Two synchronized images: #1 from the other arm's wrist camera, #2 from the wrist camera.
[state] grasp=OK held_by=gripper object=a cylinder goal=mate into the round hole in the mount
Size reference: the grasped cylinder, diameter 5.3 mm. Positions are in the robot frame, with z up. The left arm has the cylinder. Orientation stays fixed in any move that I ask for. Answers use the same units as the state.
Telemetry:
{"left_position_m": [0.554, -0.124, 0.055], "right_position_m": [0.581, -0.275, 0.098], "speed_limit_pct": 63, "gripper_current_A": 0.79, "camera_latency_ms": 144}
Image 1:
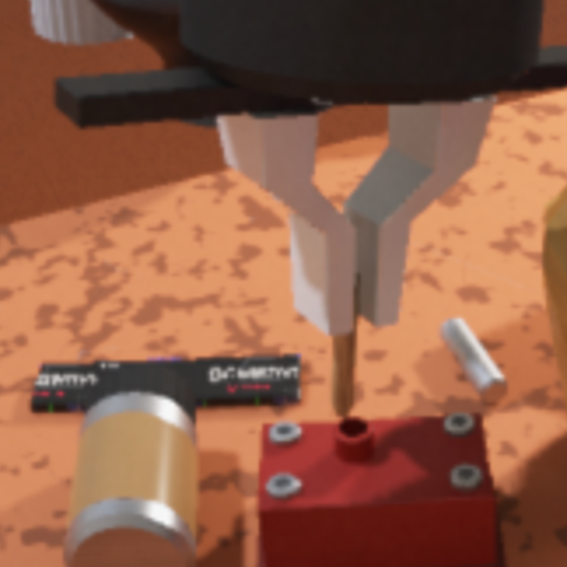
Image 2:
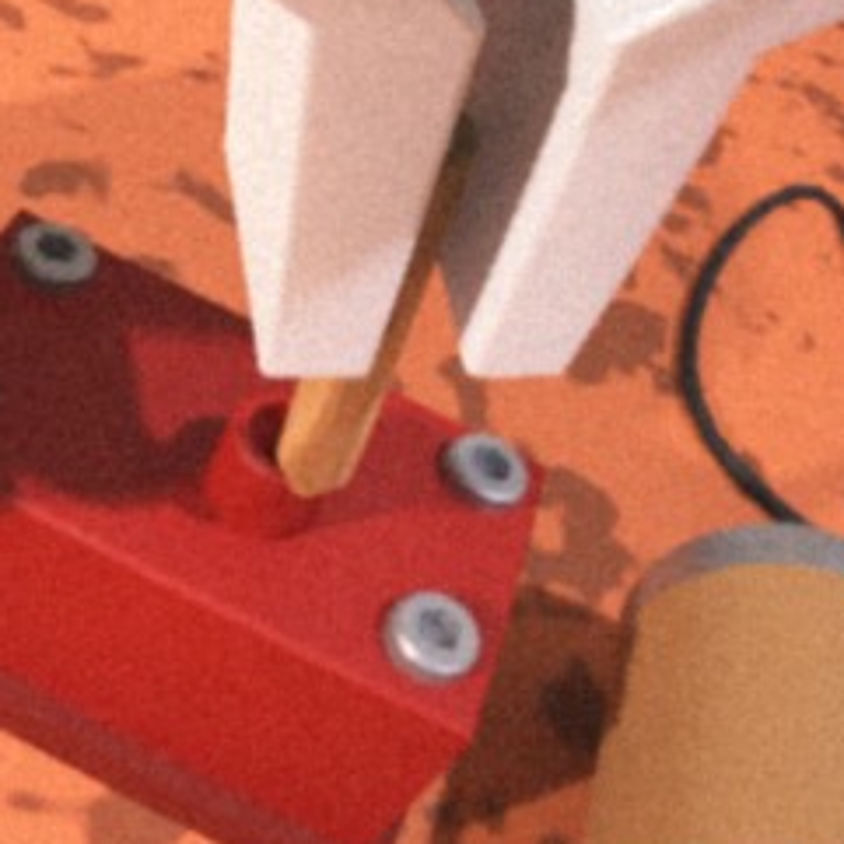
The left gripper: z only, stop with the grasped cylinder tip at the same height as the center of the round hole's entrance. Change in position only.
[0.000, 0.000, 0.000]
